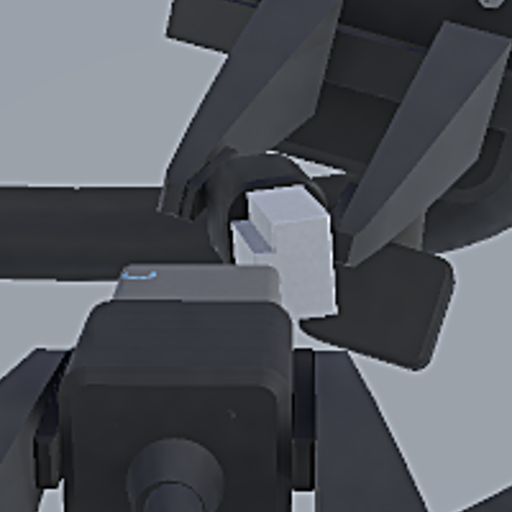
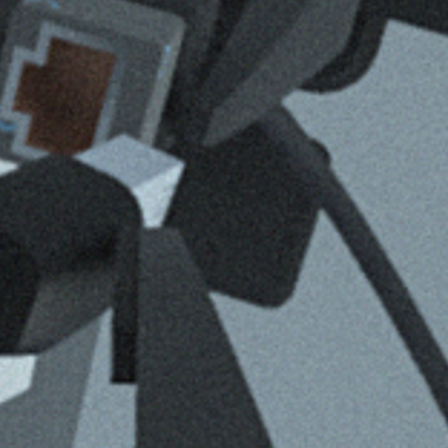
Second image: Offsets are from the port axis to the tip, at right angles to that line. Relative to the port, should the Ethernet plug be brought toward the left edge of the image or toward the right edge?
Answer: It should be brought toward the left edge.
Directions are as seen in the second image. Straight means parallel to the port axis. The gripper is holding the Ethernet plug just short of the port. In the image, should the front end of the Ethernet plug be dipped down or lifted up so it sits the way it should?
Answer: up
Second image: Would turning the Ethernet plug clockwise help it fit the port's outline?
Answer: No.
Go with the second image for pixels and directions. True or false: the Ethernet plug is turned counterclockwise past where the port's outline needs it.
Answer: False
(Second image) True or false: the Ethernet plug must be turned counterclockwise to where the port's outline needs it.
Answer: True
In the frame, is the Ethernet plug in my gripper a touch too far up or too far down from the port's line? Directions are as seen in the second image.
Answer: down
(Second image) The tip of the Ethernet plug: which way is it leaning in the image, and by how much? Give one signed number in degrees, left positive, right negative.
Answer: -12°
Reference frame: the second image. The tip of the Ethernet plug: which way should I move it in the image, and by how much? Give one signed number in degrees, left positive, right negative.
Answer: 12°
